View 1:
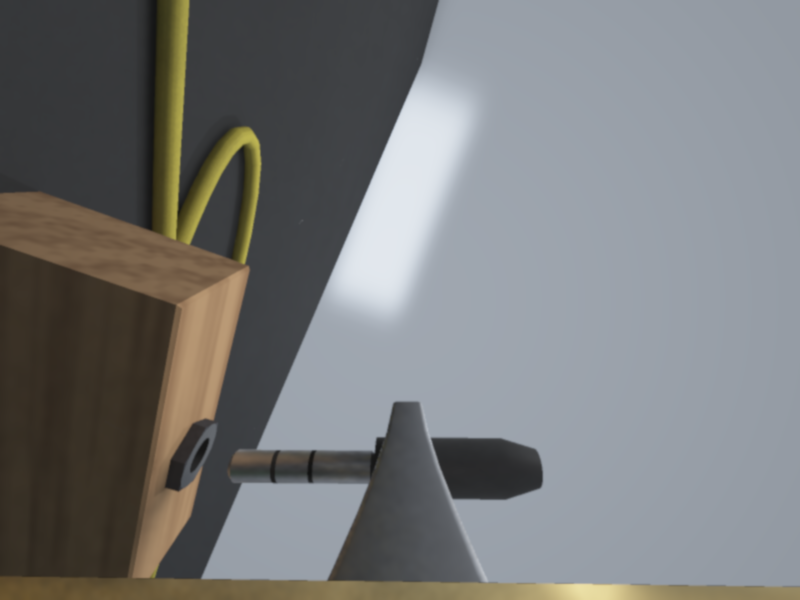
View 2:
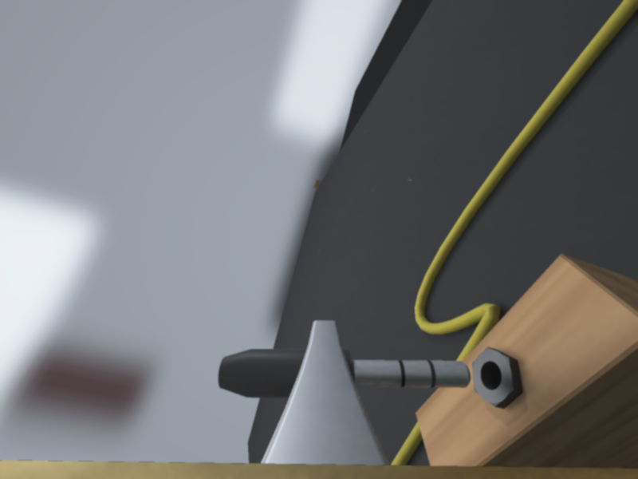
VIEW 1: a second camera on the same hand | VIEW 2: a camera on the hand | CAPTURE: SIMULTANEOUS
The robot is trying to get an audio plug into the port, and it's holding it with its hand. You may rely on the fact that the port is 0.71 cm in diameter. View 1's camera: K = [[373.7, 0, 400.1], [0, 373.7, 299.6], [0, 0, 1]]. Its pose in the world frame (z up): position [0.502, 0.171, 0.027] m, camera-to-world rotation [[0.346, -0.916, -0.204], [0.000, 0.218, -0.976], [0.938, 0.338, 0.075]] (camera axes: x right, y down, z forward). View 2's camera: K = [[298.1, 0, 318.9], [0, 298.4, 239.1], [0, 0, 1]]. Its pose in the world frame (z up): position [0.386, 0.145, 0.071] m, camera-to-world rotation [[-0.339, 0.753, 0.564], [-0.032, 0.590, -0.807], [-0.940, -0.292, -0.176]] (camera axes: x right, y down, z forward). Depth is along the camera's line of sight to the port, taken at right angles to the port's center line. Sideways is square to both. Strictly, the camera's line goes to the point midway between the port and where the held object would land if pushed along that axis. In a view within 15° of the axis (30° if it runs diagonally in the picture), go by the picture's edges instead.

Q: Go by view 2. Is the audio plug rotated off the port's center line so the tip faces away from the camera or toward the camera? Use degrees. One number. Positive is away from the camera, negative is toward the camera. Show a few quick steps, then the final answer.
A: If it were straight, the audio plug would be seen about 50° from end-on
It's seen about 67° from end-on
Its rear end leans 67 - 50 = 17° away from the camera, so its tip points toward the camera
So: -17
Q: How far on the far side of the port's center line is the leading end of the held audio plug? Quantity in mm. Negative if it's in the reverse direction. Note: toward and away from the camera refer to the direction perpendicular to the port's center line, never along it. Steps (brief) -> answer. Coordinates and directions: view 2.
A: View 2: tip at (466, 374), port at (490, 375)
View 1: tip at (232, 465), port at (199, 454)
Let g be the gap along the axis, d the offset away from view 2's camera, and s the offset downward in view 2
s ≈ 1.2 mm
In view 2 it looks 5.3 mm out along the axis: 0.73 g + 0.69 d - 0.01 s = 5.3
In view 1 it looks 0.1 mm across the axis (down is positive): -1.0 d + 0.06 s = 0.1
Solving: g = 7.3 mm, d = 0.0 mm
So: 0.0
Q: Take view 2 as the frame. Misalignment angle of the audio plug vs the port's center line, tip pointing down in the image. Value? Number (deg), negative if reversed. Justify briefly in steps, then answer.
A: Tip at (466, 374)
50 mm back along its center line: (273, 372)
If it were straight, that would be at (279, 327)
The difference has a component of 50.0 px down in the image
At about 4.4 px/mm, that's 50.0 / 4.4 = 11.4 mm
Its rear end leans asin(11.4 / 50) = 13° that way, so its tip points up in the image
So: -13
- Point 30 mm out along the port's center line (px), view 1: (335, 497)
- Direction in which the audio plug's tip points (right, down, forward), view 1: [-1.00, 0.00, 0.02]
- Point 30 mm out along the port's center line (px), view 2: (388, 349)
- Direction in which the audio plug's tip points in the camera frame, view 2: [1.00, 0.00, -0.02]
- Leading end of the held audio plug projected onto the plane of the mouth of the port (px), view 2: (490, 380)
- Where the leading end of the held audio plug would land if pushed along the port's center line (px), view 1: (198, 455)
